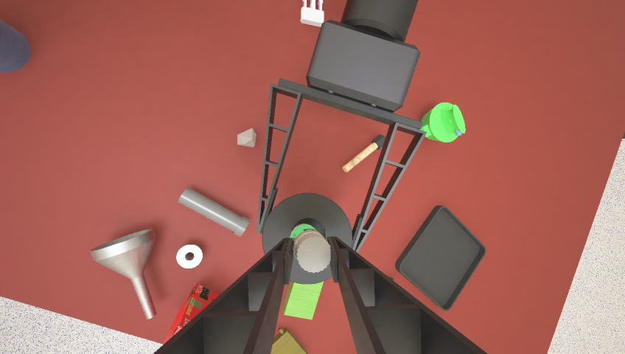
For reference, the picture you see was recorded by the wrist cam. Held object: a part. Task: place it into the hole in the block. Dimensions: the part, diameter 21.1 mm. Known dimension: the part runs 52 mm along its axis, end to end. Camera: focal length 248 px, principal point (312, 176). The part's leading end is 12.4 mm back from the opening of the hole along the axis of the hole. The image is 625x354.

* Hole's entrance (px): (308, 235)
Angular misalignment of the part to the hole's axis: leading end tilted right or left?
Left
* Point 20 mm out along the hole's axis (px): (308, 240)
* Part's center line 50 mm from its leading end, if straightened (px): (301, 253)
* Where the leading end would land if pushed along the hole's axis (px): (303, 234)
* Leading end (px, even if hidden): (303, 237)
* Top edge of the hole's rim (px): (308, 217)
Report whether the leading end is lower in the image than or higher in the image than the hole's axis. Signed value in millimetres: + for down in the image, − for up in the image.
-1
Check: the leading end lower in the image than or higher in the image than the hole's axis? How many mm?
Higher, 1 mm
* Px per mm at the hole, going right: 1.2
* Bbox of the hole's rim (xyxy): [290, 217, 325, 253]
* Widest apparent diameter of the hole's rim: 36 px
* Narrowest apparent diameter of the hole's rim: 35 px
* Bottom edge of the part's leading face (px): (303, 248)
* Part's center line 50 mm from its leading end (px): (314, 253)
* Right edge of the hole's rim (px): (325, 235)
